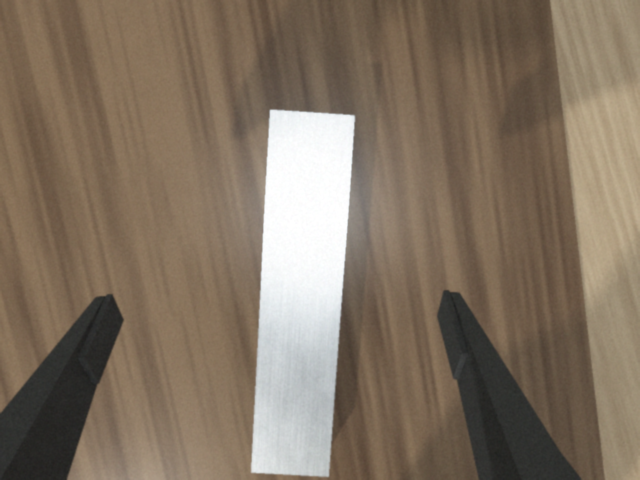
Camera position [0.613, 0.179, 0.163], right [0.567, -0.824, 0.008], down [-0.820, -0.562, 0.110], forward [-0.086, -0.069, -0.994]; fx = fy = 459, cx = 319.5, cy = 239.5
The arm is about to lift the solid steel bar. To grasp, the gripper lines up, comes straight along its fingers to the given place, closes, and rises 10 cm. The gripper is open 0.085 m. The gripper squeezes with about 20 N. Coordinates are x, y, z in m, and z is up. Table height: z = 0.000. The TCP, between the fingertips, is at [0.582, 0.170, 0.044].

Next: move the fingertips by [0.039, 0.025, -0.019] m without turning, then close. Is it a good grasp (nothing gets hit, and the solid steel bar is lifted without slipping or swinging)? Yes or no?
No
